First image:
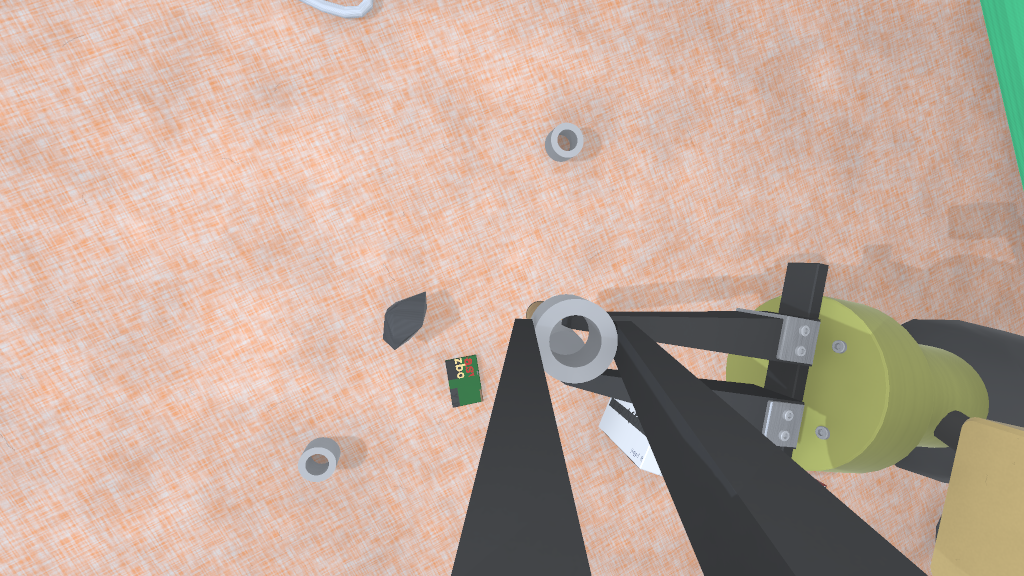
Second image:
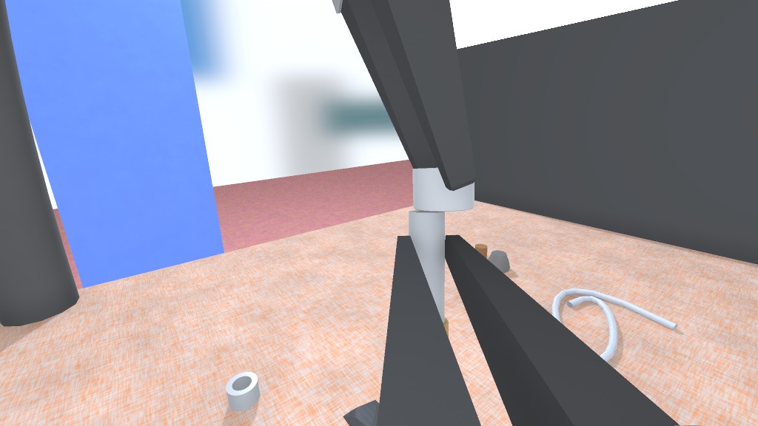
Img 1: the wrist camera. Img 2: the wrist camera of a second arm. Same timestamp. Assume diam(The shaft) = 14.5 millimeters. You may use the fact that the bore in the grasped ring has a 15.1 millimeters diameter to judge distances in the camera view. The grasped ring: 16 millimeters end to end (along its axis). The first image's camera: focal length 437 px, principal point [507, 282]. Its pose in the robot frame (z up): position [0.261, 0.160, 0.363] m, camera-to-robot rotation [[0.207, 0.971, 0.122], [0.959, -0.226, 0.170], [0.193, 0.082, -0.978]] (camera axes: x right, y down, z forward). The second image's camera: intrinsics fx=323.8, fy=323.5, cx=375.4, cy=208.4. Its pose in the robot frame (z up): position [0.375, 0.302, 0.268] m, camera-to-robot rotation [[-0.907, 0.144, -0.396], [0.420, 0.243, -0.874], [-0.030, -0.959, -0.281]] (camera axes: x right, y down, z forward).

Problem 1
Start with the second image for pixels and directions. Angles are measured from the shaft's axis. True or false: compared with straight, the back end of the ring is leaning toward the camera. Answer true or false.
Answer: true
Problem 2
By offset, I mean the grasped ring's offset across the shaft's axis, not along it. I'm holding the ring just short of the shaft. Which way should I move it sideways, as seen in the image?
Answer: Left.
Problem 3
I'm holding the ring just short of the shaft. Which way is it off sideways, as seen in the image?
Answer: Right.
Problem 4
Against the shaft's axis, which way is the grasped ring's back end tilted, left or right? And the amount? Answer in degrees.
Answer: 1 degree left
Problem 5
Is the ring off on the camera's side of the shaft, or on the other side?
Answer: the other side
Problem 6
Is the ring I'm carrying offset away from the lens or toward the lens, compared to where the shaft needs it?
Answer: It's offset away from the lens.
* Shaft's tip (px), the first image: [564, 353]
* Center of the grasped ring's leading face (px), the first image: [565, 331]
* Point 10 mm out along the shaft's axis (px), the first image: [568, 358]
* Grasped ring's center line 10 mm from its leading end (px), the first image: [571, 337]
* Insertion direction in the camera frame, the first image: [0.02, -0.02, 1.00]
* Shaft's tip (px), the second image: [426, 211]
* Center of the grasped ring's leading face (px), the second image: [443, 207]
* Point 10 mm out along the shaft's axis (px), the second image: [426, 186]
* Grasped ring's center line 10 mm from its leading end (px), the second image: [443, 183]
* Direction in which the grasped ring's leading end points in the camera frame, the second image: [0.04, 0.99, 0.13]
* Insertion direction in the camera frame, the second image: [0.01, 1.00, 0.06]
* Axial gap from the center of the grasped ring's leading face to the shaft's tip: 1 mm
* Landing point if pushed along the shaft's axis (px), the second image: [443, 211]
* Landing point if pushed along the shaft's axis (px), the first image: [565, 331]
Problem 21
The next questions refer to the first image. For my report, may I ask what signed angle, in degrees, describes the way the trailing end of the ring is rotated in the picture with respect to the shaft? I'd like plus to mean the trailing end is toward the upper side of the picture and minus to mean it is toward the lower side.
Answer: -2°
